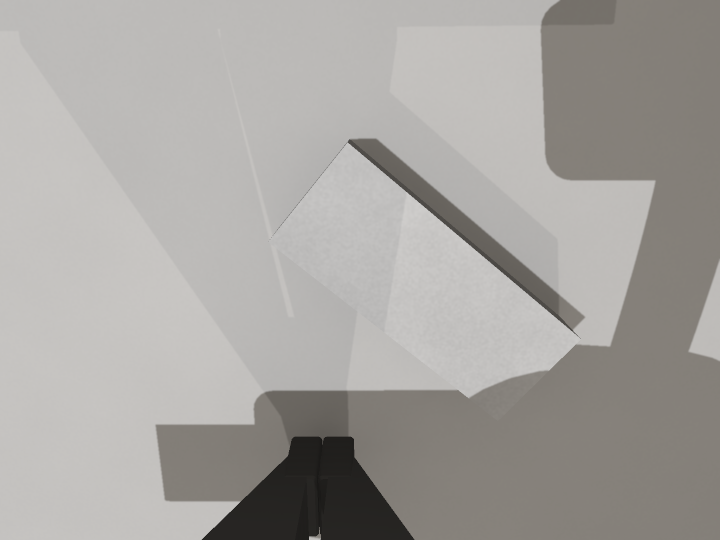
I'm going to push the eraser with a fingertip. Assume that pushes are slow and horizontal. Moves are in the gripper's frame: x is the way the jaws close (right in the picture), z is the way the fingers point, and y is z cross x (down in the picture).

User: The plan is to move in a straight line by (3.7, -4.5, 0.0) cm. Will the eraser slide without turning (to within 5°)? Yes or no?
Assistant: No

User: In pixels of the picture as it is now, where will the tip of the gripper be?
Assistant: (498, 270)

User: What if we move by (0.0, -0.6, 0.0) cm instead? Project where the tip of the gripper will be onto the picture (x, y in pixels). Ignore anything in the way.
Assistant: (322, 439)

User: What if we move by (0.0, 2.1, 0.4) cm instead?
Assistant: (327, 527)
